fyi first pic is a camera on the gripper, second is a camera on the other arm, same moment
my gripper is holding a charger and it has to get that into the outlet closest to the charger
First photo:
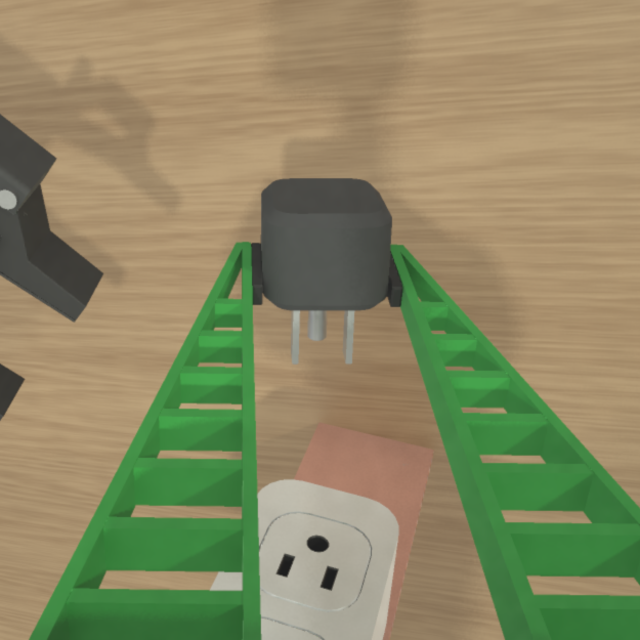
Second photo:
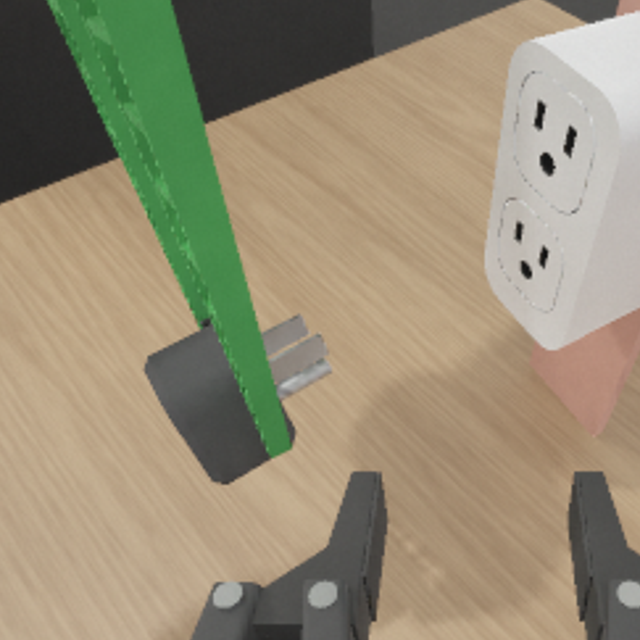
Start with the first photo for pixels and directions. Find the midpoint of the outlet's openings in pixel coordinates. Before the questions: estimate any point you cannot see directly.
(312, 558)

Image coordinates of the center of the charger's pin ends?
(318, 348)

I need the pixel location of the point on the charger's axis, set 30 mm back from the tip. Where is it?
(322, 234)

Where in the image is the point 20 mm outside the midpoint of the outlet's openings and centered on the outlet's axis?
(316, 505)

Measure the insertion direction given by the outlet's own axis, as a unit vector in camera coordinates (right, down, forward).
[-0.02, 0.90, 0.44]

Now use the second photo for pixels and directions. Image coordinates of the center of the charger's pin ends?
(321, 348)

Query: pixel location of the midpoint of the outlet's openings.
(528, 256)

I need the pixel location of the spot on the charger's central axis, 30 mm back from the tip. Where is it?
(215, 405)

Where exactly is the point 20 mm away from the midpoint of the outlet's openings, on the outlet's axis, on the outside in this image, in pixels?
(475, 279)

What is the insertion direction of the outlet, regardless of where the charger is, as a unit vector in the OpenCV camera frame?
[0.82, -0.40, 0.40]

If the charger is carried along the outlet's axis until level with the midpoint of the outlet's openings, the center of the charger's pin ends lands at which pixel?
(533, 257)

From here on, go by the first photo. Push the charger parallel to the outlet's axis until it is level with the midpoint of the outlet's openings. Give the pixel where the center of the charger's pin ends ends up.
(303, 560)

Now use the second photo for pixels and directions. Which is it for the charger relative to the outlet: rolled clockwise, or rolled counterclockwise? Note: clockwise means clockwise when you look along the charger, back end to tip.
Counterclockwise

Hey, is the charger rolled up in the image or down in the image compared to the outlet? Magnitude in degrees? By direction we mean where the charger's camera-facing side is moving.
Up, 20 degrees

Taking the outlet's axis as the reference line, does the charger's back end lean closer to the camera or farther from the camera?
Farther

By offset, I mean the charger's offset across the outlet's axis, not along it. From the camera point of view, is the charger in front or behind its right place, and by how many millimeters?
In front, 2.6 mm

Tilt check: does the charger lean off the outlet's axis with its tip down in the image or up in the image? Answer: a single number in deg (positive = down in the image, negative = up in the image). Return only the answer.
-5

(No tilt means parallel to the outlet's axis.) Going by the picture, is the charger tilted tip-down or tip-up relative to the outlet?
tip-up
